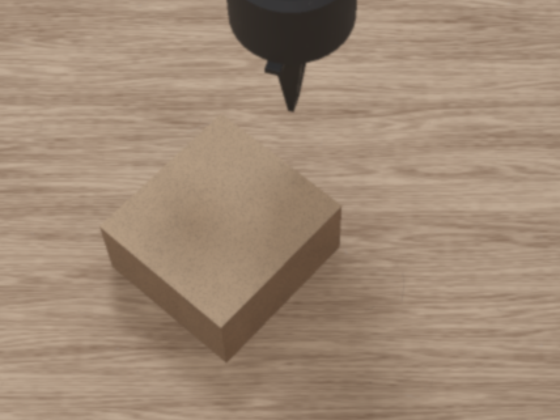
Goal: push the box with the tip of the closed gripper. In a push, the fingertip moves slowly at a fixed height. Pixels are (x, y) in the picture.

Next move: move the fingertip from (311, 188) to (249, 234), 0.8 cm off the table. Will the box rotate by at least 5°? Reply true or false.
false
